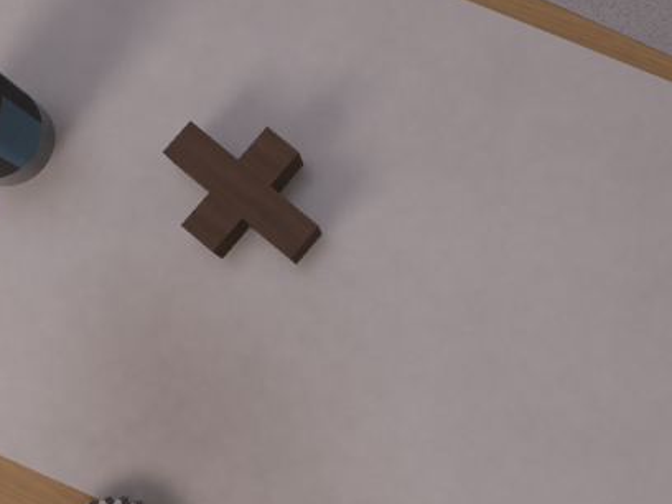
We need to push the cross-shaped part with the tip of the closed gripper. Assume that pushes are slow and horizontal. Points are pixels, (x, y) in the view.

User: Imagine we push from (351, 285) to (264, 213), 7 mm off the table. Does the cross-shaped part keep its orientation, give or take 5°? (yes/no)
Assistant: yes
